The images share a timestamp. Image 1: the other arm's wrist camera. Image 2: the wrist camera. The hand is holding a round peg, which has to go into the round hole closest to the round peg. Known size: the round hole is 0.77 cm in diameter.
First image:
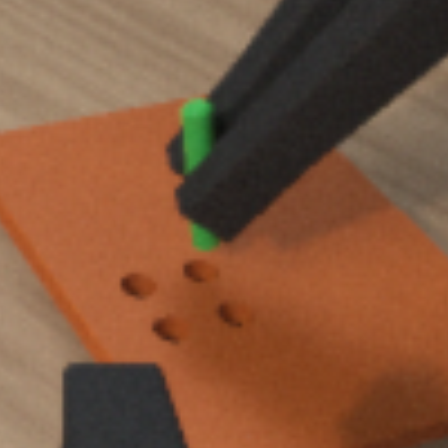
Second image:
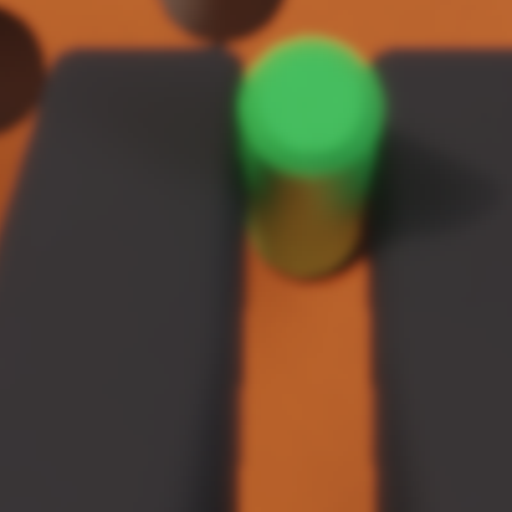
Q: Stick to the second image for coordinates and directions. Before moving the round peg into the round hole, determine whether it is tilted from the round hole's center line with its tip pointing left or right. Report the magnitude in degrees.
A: Left, 1°
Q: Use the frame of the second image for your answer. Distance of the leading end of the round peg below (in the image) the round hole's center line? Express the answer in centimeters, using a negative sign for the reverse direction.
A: -0.01
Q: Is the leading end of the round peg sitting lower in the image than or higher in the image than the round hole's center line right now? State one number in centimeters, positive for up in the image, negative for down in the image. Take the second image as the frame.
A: +0.01
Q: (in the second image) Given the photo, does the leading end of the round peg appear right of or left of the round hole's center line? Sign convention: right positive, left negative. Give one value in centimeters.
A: -0.07
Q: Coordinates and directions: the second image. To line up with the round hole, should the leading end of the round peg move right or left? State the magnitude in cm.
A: Right, 0.07 cm
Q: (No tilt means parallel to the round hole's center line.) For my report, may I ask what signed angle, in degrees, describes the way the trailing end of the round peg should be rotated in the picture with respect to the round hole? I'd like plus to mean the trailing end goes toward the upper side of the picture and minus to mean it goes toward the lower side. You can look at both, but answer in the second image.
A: -12°
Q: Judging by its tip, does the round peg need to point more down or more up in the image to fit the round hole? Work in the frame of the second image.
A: up
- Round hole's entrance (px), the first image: (201, 271)
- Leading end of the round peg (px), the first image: (206, 245)
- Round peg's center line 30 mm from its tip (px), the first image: (197, 115)
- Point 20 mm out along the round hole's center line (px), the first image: (216, 189)
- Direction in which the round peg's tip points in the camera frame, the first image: [0.15, 0.70, 0.70]
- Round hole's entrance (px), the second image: (315, 219)
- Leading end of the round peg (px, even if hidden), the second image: (303, 224)
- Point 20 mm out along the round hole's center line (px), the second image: (316, 241)
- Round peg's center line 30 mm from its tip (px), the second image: (310, 113)
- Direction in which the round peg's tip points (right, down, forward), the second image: [-0.01, 0.16, 0.99]
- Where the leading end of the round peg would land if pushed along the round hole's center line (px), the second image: (303, 217)
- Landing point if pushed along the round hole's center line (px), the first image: (201, 273)
